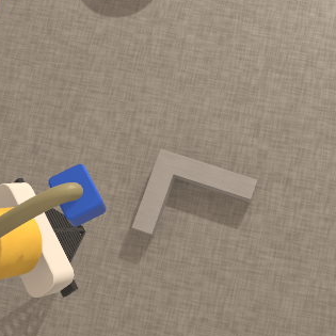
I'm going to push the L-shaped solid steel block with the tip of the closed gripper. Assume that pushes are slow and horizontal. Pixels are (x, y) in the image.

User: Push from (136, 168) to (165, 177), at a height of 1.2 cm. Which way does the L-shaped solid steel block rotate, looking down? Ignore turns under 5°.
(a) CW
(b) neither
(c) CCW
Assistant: b
